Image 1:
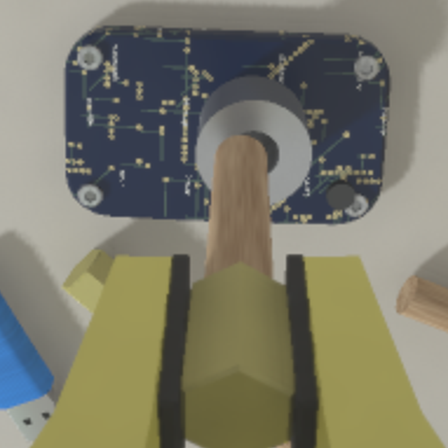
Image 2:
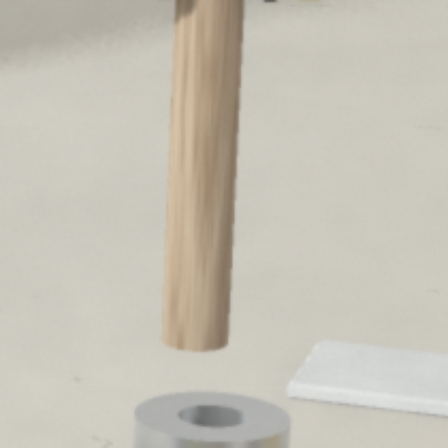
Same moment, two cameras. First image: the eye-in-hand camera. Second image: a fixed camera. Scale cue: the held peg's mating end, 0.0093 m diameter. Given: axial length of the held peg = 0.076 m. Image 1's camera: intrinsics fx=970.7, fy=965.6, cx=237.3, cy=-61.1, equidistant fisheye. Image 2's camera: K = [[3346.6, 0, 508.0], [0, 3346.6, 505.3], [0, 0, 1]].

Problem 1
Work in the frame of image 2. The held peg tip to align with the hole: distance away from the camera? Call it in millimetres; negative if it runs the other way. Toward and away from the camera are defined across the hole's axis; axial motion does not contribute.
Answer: -2.5
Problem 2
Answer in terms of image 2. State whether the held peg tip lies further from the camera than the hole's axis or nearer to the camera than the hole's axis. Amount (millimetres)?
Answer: 2.5 mm further
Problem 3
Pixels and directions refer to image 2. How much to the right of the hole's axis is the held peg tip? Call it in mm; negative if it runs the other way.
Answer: -3.0
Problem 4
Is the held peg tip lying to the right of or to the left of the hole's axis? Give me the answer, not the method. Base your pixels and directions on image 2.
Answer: left
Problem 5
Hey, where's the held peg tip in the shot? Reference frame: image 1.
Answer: [240, 159]
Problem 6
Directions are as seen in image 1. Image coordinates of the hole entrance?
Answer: [253, 154]
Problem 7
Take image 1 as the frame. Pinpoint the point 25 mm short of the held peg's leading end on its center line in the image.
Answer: [239, 218]
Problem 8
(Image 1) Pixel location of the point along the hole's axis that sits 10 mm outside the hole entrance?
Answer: [254, 174]
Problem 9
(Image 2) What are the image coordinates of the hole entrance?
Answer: [212, 416]
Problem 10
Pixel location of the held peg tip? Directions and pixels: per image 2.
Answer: [195, 341]
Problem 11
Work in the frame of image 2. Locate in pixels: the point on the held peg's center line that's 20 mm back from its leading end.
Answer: [201, 202]
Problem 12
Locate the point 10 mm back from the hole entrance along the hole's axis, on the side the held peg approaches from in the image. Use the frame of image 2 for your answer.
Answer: [216, 347]
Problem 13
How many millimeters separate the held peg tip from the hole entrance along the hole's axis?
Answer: 10.0 mm
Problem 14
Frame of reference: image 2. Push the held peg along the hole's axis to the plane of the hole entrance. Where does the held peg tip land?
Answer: [191, 409]
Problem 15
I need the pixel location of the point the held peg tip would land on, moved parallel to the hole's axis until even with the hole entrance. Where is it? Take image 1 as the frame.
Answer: [240, 140]
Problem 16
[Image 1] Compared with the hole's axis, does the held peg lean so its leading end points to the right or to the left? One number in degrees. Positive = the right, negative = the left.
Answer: +0.5
